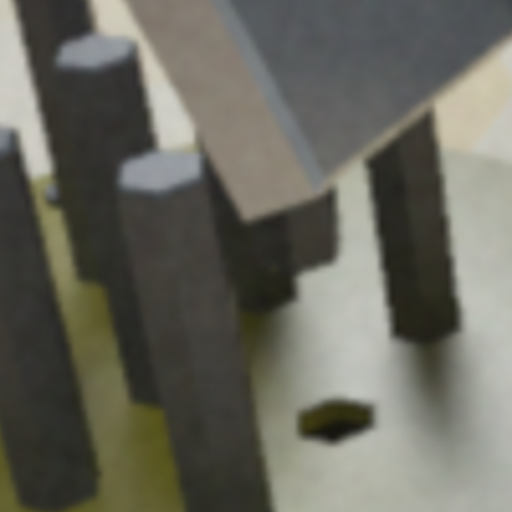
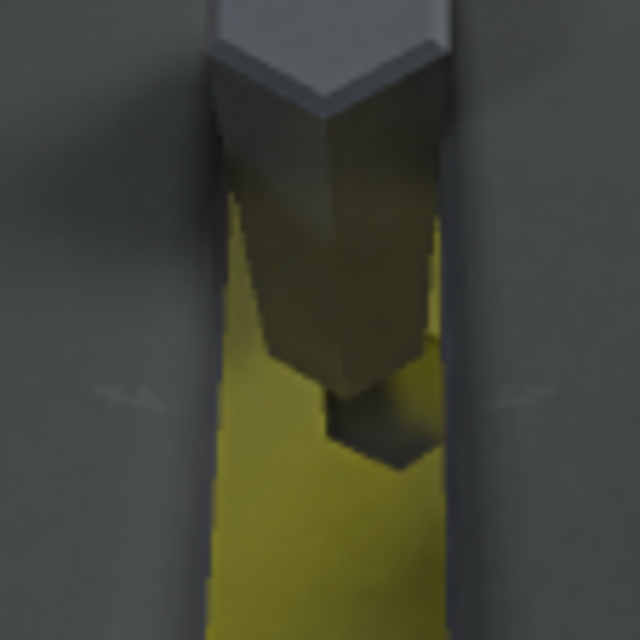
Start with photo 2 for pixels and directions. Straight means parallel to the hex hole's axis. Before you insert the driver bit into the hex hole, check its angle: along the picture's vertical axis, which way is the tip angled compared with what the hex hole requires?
Up
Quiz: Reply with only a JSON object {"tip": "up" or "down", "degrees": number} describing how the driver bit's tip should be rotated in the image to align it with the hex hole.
{"tip": "down", "degrees": 3}
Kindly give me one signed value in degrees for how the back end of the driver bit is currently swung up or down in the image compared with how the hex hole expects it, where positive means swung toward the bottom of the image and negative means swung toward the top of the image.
+3°
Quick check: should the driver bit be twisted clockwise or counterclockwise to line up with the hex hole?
counterclockwise
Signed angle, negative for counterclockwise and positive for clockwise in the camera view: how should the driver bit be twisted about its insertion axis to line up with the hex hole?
-5°
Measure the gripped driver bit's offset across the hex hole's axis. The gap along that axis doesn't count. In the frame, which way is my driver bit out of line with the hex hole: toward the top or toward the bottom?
bottom
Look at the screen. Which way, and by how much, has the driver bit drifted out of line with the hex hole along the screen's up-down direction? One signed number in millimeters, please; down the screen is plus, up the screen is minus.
+0.9 mm
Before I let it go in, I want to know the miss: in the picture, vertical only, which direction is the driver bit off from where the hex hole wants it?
Down
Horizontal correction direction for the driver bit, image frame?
right
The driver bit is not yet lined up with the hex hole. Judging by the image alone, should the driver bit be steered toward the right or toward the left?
Toward the right
